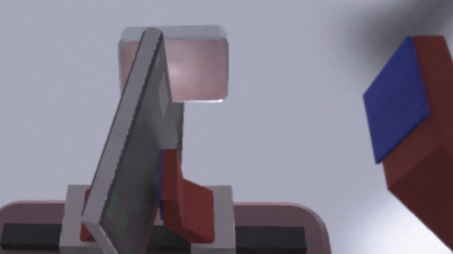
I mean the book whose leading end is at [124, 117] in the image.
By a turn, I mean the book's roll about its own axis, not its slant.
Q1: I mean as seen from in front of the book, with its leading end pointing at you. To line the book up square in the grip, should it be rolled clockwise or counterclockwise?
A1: counterclockwise
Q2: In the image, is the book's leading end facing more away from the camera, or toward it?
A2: toward
